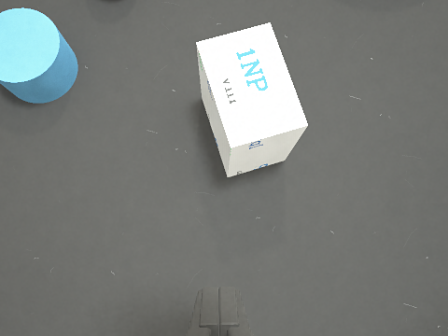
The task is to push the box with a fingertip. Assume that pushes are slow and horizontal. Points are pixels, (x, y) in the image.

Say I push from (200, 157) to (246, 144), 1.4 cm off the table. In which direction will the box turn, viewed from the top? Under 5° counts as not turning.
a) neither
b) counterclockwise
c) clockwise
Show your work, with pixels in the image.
In the image, it goes mostly right.
The center of mass is at (246, 109). Projected to the push's height, it's at (243, 122).
The push's line passes below the center of mass.
Pushing right, below the center of mass, turns it counterclockwise.
Answer: b
